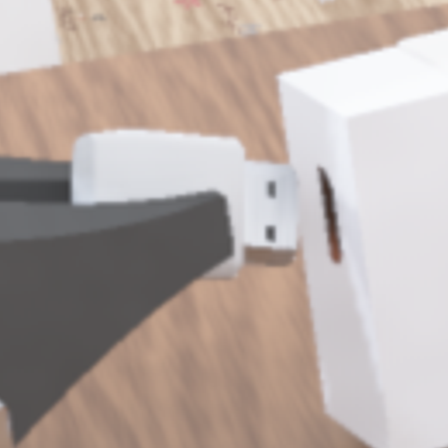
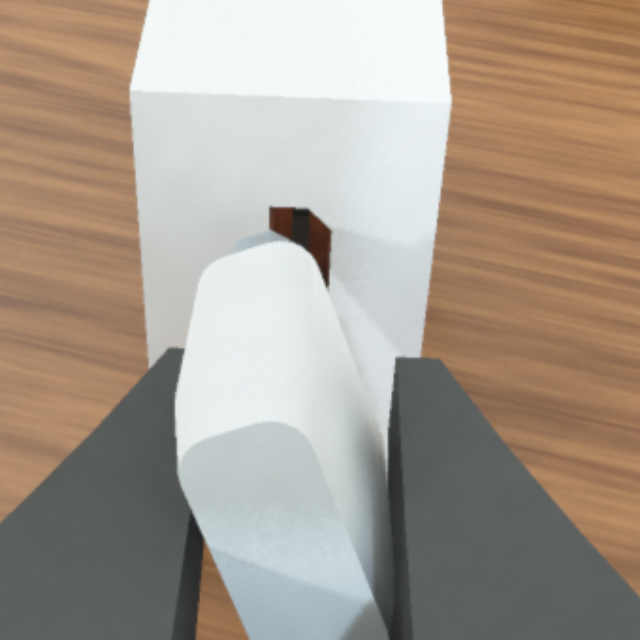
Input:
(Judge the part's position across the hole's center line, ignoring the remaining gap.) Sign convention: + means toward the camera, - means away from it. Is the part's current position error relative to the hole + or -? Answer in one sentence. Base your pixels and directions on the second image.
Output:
The error is +.
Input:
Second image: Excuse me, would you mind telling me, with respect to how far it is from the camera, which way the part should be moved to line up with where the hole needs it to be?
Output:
Farther from the camera
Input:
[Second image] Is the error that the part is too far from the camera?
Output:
No
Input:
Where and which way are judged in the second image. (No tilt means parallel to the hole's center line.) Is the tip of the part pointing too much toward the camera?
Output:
No
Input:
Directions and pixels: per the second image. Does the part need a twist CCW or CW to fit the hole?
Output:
It needs a 21° twist CW.
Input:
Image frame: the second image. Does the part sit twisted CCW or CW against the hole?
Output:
It sits twisted 21° CCW.
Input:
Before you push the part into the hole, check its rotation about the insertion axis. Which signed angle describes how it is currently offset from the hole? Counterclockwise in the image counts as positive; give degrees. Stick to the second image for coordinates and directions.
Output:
+21°
